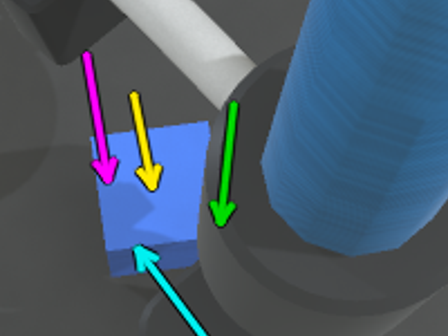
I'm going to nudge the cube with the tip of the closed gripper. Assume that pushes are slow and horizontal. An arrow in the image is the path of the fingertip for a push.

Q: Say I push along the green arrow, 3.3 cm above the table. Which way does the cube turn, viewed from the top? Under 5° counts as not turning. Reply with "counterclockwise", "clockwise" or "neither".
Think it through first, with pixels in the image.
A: The push goes from (233, 104) to (220, 222).
In the image, it goes mostly down.
The center of mass is at (157, 202). Projected to the push's height, it's at (157, 195).
The push's line passes right of the center of mass.
Pushing down, right of the center of mass, turns it clockwise.
Answer: clockwise
